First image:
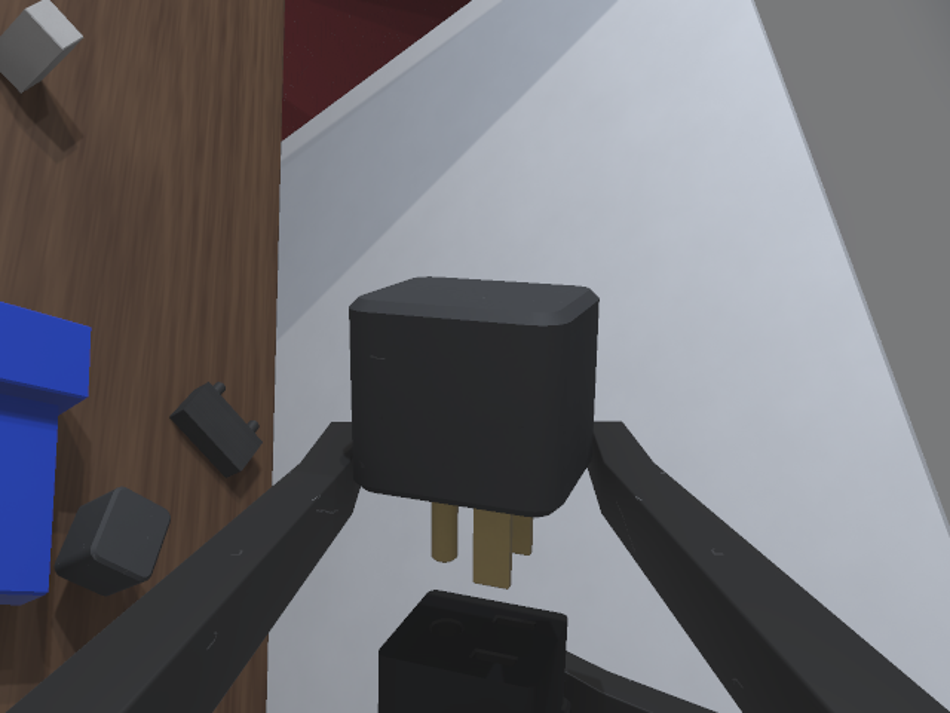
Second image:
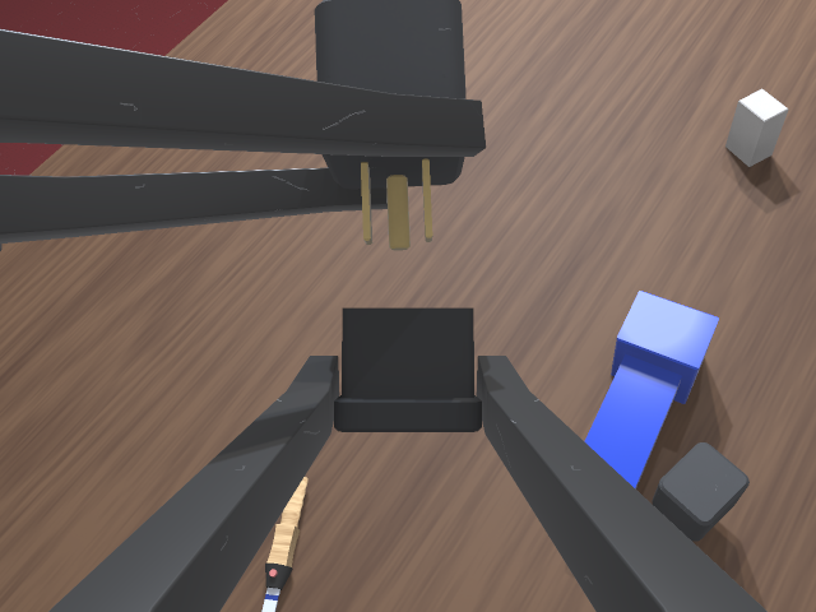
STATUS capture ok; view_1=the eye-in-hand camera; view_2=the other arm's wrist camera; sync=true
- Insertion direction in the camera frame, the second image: [0.00, 1.00, -0.07]
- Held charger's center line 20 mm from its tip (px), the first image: (476, 455)

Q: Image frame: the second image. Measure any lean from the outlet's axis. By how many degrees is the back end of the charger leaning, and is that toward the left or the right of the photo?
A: 2°, toward the left.

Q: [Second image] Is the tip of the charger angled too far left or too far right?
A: Too far right
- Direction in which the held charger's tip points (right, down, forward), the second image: [0.04, 1.00, -0.07]
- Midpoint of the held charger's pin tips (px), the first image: (475, 563)
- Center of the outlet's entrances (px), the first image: (477, 633)
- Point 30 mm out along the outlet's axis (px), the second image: (407, 174)

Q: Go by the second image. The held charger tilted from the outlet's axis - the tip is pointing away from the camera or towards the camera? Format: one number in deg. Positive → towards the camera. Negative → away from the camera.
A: 0

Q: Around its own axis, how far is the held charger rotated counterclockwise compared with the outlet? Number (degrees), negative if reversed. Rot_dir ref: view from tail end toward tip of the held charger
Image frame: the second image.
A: -1
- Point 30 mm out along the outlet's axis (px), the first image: (482, 475)
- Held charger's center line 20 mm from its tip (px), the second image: (395, 154)
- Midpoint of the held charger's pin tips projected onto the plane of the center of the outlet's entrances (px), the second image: (399, 311)
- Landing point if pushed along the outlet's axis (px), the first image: (473, 638)
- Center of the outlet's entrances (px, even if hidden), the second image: (407, 311)
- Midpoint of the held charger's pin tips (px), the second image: (399, 245)

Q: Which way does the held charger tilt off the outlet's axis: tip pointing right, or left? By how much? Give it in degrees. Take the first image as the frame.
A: 1° right

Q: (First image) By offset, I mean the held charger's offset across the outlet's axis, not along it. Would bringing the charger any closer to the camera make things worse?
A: Yes

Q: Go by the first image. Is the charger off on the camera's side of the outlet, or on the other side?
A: the camera's side
